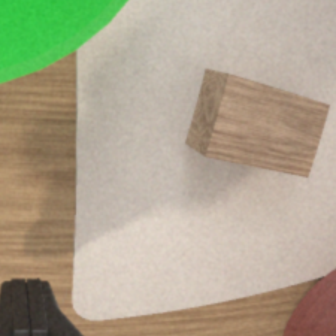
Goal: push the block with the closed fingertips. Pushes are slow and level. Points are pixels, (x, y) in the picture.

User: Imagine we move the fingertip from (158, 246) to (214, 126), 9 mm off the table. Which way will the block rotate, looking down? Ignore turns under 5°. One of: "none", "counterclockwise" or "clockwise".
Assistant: clockwise
